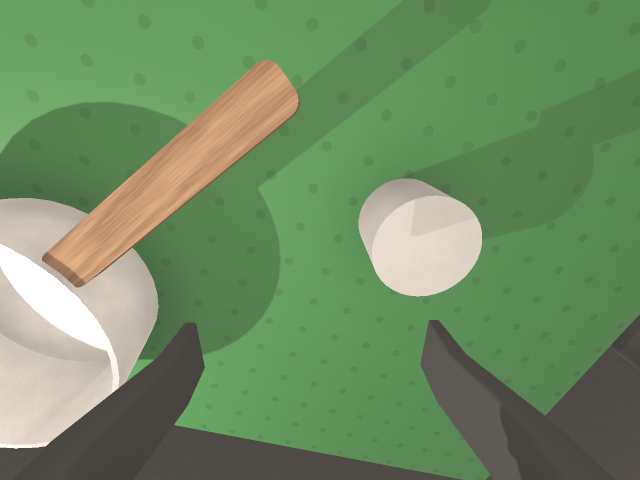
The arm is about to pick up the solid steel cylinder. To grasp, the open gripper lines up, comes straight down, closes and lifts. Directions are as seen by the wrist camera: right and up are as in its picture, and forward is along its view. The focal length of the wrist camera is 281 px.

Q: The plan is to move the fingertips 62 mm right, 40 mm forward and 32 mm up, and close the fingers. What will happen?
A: The fingers miss it, and close on air.
